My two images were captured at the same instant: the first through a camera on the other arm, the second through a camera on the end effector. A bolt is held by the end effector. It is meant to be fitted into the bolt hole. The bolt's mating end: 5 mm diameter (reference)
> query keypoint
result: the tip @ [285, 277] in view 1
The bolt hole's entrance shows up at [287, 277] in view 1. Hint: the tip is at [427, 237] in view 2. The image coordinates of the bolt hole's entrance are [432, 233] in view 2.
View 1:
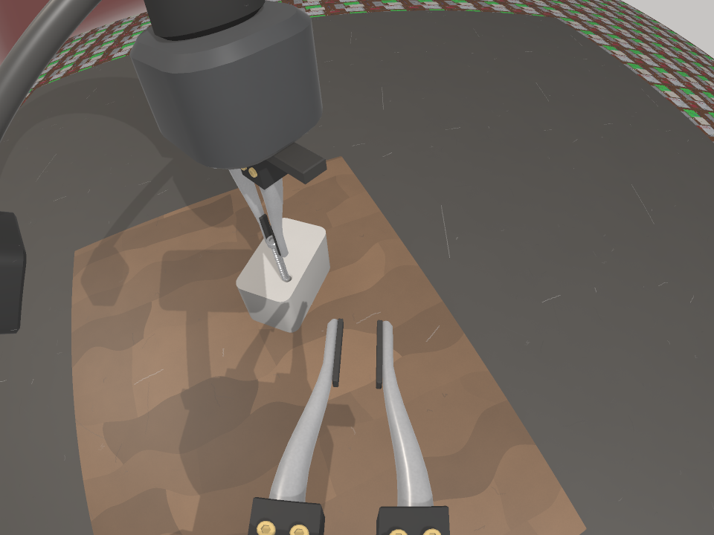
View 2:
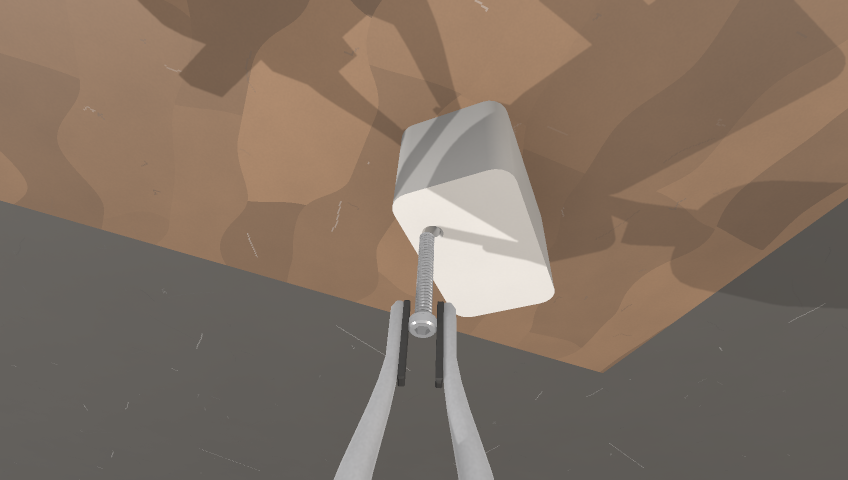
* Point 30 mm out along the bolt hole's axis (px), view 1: [279, 247]
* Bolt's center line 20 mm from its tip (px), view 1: [278, 258]
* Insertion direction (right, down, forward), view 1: [0.02, 0.61, 0.79]
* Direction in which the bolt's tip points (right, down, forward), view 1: [0.05, 0.59, 0.80]
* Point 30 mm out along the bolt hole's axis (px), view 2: [429, 305]
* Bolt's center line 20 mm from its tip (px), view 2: [424, 282]
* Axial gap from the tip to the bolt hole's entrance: 3.9 mm
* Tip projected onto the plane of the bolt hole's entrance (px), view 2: [427, 228]
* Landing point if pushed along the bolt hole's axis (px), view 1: [286, 281]

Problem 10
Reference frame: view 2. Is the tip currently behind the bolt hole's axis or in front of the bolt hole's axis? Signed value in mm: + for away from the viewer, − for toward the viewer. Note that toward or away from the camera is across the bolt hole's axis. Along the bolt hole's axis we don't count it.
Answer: -2.2

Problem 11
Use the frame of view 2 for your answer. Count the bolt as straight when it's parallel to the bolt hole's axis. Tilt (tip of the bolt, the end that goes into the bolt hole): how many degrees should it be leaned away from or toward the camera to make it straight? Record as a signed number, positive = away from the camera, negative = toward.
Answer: -2.3°

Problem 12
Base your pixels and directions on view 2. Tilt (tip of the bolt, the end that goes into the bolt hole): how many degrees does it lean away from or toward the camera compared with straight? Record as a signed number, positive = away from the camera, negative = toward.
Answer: 2.3°

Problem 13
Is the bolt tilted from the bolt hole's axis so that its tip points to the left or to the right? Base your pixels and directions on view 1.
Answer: Right
